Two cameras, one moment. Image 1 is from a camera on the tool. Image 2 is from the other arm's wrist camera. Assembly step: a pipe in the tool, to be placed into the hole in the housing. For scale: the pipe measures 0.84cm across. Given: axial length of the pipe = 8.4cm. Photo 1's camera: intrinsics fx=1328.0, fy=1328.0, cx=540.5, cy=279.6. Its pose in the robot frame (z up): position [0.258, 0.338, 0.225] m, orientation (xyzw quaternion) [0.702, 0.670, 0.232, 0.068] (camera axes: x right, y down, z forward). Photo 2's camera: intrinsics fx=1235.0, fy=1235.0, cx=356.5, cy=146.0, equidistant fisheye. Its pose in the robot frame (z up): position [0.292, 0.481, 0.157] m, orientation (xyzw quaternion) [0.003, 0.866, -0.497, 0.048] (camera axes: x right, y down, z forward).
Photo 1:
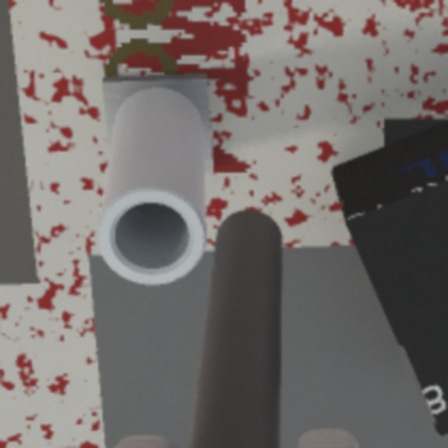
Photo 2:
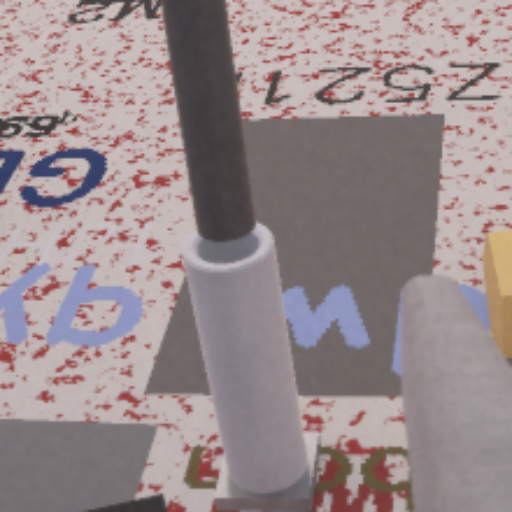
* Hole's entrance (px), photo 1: (152, 237)
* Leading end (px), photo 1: (249, 240)
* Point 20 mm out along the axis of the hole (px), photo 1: (148, 299)
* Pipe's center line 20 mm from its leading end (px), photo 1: (244, 307)
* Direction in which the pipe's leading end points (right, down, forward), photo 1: [-0.17, -0.41, 0.89]
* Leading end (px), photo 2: (226, 226)
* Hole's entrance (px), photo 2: (227, 243)
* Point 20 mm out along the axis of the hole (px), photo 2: (208, 130)
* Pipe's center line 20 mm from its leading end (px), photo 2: (207, 96)
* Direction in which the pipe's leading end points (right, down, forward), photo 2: [0.08, 0.89, 0.44]
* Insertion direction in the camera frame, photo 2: [0.09, 0.86, 0.50]
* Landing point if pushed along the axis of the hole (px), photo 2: (238, 292)
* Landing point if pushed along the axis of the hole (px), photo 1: (246, 207)

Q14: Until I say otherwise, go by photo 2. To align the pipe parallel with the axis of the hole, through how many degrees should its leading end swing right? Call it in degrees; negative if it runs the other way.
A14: 1

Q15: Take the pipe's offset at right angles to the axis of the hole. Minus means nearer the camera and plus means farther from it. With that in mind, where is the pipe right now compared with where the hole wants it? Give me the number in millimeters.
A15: -13.1 mm

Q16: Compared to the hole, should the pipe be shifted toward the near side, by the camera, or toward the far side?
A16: Toward the far side, 13.1 mm.

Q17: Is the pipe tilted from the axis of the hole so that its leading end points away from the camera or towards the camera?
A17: Towards

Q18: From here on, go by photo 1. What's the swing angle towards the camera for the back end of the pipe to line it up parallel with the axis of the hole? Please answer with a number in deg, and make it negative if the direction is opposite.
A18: 0

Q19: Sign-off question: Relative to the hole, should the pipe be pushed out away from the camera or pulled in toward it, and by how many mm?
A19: Out away from the camera, 4.3 mm

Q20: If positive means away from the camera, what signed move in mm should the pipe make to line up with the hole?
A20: +4.3 mm
